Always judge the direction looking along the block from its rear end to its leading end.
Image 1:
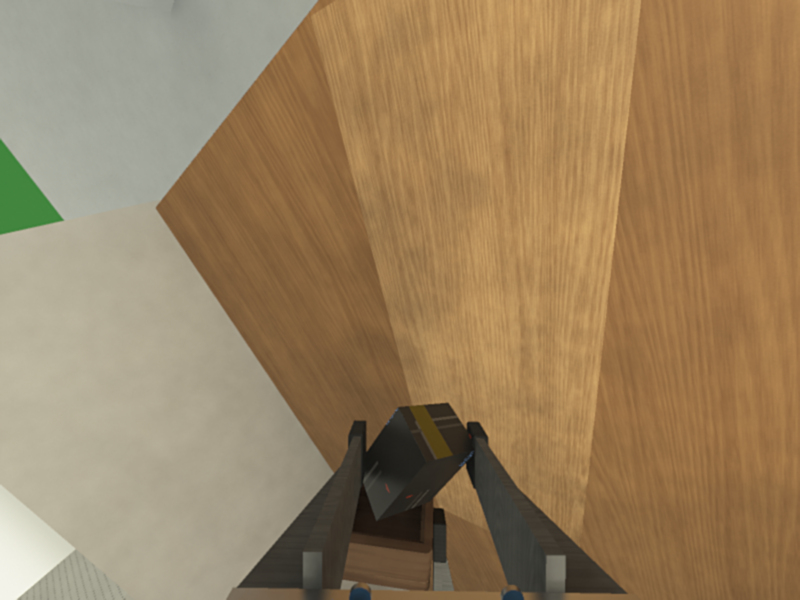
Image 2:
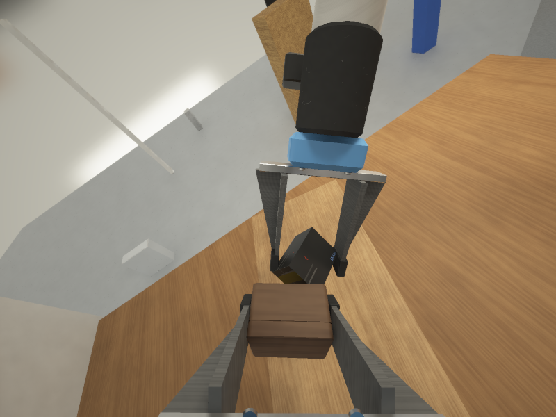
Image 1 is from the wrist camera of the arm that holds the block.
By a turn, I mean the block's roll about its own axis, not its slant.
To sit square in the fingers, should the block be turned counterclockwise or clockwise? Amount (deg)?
clockwise, 30 degrees
